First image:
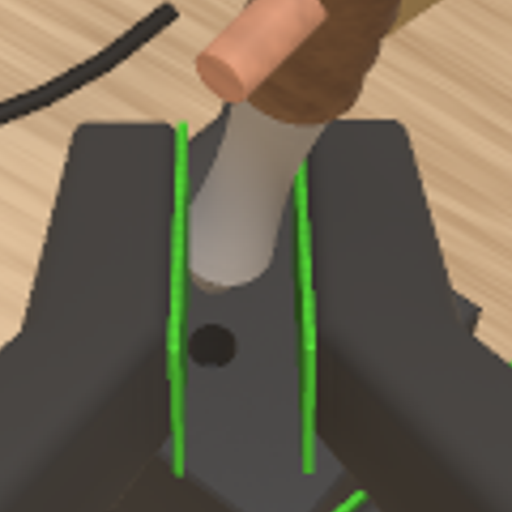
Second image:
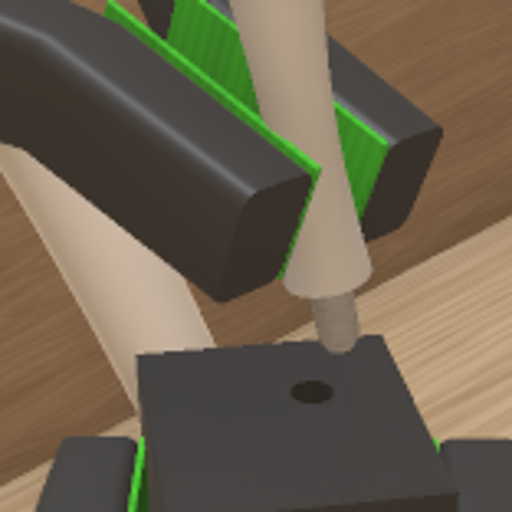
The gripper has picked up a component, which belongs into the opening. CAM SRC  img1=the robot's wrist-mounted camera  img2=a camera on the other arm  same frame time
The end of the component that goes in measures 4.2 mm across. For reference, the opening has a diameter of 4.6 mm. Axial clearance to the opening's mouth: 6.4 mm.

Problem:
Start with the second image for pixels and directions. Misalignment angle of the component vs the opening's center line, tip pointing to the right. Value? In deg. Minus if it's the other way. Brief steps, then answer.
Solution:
Tip at (341,345)
30 mm back along its center line: (285,43)
If it were straight, that would be at (348,34)
The difference has a component of 62.8 px to the left
At about 11.77 px/mm, that's 62.8 / 11.77 = 5.3 mm
Its back end leans asin(5.3 / 30) = 10° that way, so its tip points to the right
Answer: 10
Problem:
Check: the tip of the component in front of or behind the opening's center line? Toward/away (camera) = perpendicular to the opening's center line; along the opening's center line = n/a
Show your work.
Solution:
The second image: tip at (341,345), opening at (312,392)
The first image: tip at (210,278), opening at (212,346)
Let g be the gap along the axis, d the offset away from the second image's camera, and s the offset to the right in the second image
s ≈ 2.8 mm
In the second image it looks 4.6 mm out along the axis: 0.86 g + 0.51 d - 0.01 s = 4.6
In the first image it looks 6.1 mm out along the axis: 0.49 g - 0.59 d + 0.64 s = 6.1
Solving: g = 6.5 mm, d = -1.9 mm
Answer: in front
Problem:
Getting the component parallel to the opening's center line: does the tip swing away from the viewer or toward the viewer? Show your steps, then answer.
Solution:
If it were straight, the component would be seen about 62° from end-on
It's seen about 60° from end-on
Its back end leans 62 - 60 = 2° toward the viewer, so its tip points away from the viewer
Answer: toward
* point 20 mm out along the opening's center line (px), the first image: (218,227)
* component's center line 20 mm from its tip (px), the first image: (252,174)
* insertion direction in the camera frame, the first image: [-0.05, 0.57, 0.82]
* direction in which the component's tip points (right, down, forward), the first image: [-0.19, 0.47, 0.86]
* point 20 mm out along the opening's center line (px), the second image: (313,206)
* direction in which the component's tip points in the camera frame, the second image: [0.18, 0.80, 0.58]
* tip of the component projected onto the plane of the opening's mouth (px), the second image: (339,402)
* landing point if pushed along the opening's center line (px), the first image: (208,314)
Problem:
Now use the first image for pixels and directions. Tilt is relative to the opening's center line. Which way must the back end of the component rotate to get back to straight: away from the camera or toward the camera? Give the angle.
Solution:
Away from the camera, 6°
